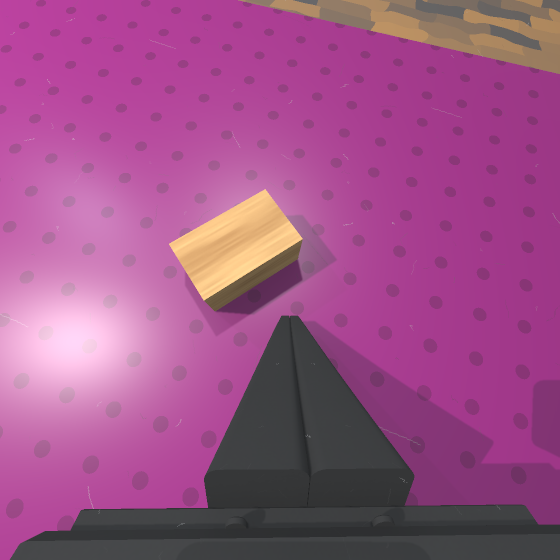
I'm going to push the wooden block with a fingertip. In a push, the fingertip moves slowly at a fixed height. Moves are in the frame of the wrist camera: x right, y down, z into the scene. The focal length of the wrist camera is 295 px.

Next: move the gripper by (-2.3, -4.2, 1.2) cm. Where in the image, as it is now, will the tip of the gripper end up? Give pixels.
(249, 250)

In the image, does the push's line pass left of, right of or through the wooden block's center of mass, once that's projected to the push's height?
Right of it

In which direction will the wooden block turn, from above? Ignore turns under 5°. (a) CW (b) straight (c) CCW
c

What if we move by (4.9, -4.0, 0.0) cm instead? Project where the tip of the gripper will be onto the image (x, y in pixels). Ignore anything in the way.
(381, 253)

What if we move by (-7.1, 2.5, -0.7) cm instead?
(150, 378)
